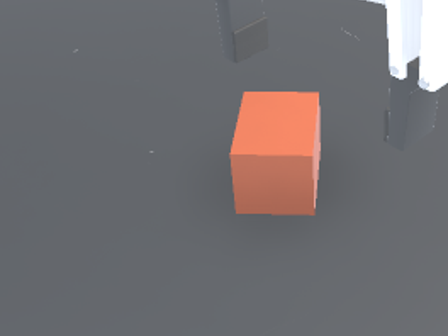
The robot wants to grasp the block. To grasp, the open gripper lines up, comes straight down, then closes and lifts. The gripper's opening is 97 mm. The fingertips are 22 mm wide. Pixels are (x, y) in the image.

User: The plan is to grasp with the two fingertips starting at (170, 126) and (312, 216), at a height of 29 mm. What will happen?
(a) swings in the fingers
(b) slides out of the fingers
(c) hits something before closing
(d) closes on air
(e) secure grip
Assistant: b
